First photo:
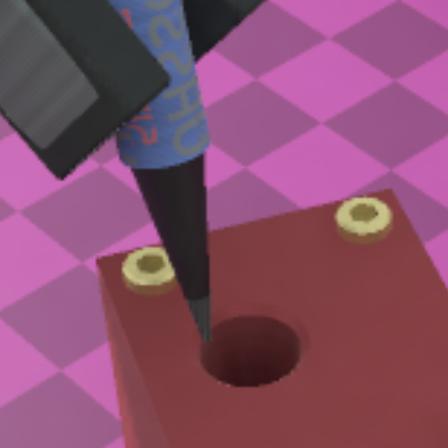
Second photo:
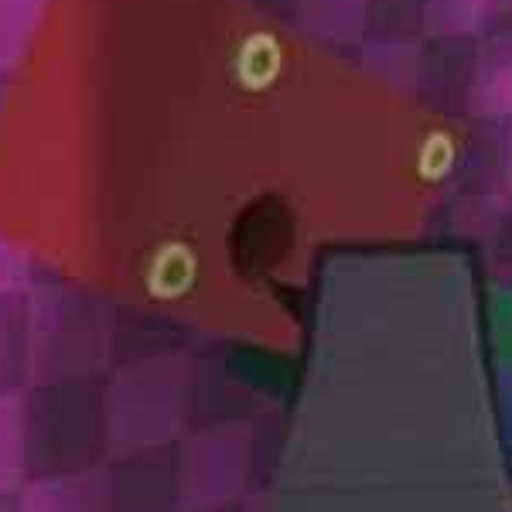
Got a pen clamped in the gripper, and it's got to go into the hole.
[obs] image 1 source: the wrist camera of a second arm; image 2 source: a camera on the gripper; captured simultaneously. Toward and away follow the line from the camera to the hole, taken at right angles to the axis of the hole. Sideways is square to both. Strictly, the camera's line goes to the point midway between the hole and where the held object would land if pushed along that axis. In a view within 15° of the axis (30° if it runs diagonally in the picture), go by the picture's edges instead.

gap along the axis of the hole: 2 mm
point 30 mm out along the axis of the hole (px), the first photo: (233, 125)

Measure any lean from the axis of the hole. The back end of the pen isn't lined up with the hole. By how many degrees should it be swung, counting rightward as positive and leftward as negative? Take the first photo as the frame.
+7°

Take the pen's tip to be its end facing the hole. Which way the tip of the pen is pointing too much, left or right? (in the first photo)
It points too much to the right.
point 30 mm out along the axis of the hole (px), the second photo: (453, 317)

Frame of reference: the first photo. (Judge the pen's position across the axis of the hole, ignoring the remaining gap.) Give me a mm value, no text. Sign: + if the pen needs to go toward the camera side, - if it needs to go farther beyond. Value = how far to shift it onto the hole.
-1
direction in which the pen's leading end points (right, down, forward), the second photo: [-0.53, -0.17, 0.83]
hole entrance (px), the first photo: (249, 344)

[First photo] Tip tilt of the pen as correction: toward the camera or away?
As correction, the tip should be tilted 16° away from the camera.
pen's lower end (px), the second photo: (266, 281)

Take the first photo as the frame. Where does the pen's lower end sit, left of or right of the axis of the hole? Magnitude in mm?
5 mm left

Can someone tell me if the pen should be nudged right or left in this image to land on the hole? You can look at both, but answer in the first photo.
It should be nudged right.
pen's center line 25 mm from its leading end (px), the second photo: (370, 345)
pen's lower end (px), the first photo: (207, 339)
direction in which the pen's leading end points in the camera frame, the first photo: [0.16, 0.79, 0.59]
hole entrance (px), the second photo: (266, 239)
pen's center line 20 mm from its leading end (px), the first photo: (169, 171)
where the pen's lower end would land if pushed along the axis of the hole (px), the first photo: (208, 355)
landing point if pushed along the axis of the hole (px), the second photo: (252, 275)
